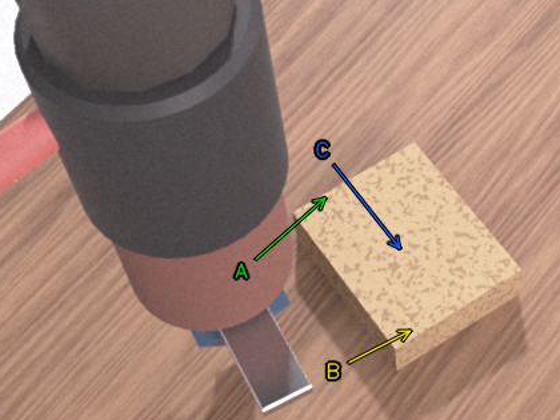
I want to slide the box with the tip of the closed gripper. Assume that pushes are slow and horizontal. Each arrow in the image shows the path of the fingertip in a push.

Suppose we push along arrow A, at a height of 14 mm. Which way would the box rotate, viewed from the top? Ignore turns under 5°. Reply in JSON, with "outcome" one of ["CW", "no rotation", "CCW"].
{"outcome": "CW"}
